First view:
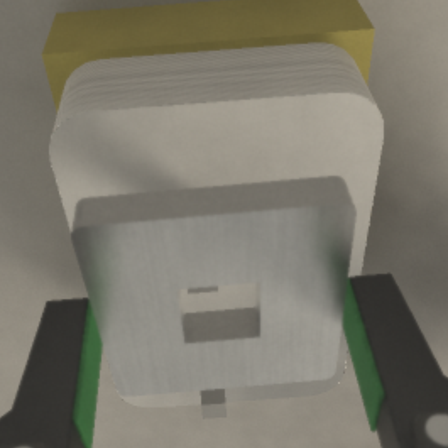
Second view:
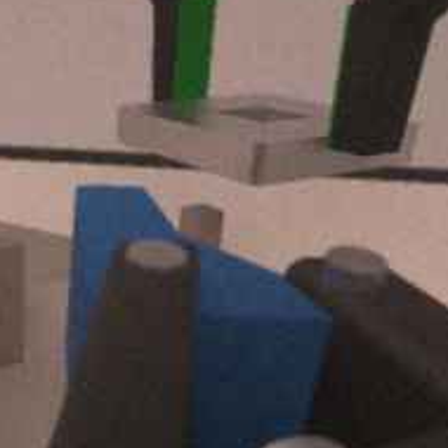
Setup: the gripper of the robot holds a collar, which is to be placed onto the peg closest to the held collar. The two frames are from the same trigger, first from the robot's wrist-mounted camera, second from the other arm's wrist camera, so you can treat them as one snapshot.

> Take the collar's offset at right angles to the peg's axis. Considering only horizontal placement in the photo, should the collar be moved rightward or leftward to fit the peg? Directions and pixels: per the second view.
It should be moved leftward.
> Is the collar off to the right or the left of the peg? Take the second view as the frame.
It's off to the right.
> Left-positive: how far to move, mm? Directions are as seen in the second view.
9.6 mm
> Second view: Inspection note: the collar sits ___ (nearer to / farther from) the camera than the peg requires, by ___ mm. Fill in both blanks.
Farther from, 4.8 mm
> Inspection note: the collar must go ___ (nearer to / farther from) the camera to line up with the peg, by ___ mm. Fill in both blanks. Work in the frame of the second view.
Nearer to, 4.8 mm
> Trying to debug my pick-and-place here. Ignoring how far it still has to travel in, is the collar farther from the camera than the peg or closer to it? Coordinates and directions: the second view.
Farther
